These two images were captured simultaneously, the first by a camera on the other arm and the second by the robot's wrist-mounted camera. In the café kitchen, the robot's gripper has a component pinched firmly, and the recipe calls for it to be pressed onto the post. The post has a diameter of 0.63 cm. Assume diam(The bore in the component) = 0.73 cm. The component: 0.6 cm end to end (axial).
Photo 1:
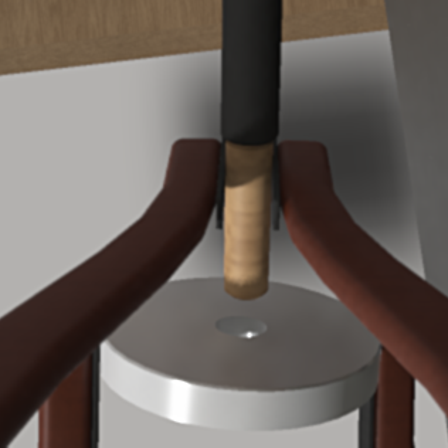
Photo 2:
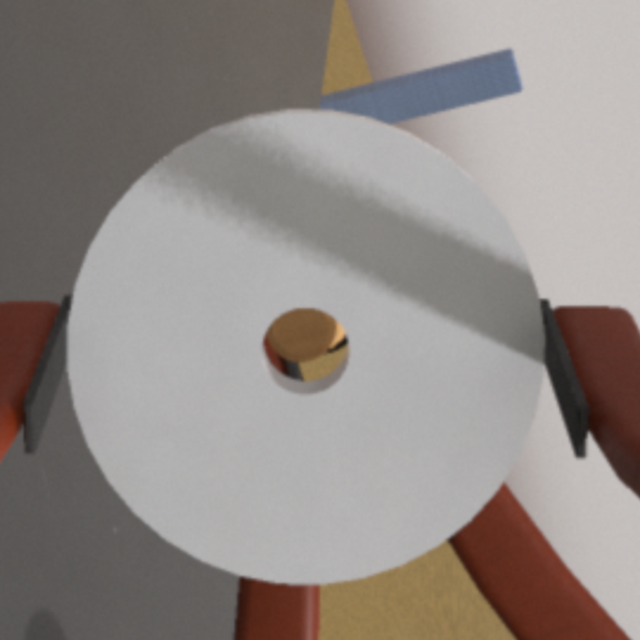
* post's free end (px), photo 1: (246, 291)
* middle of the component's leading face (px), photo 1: (240, 326)
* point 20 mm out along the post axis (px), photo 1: (243, 413)
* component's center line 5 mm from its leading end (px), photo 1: (238, 359)
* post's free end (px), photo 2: (300, 327)
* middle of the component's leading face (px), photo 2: (305, 339)
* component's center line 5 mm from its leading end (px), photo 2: (305, 350)
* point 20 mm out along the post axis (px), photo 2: (277, 339)
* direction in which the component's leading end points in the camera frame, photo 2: [0.02, -0.09, 1.00]
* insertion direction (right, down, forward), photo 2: [0.10, 0.04, 0.99]
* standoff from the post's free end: 4.9 mm
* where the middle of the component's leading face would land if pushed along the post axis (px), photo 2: (310, 336)
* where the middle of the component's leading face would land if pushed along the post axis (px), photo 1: (241, 295)
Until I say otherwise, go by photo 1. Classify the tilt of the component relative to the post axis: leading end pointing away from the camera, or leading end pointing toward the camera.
away
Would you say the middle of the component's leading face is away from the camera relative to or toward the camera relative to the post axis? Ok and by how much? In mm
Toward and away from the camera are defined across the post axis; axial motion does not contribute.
toward, 1.0 mm
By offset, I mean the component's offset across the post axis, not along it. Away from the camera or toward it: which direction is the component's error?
Toward the camera.
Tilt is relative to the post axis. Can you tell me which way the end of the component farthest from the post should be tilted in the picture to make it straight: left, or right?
Right
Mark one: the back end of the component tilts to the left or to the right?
left
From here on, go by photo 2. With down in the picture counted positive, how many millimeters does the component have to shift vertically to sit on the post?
-0.8 mm
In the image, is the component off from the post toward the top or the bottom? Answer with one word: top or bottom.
bottom
